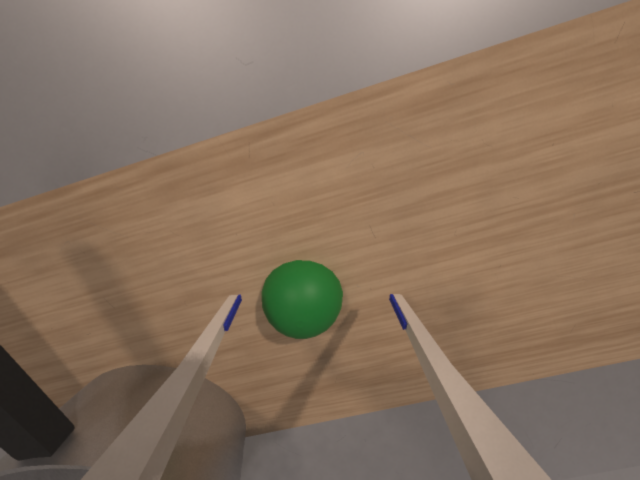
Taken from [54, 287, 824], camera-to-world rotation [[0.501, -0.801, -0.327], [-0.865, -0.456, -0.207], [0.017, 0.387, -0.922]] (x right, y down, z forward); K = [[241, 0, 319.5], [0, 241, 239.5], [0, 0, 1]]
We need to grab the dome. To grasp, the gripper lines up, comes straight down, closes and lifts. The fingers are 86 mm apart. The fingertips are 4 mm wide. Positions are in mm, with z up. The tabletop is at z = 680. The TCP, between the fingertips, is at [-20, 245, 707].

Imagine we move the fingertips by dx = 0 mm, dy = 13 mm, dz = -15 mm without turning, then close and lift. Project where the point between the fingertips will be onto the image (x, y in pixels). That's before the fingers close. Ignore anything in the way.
[298, 274]

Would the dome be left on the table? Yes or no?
Yes
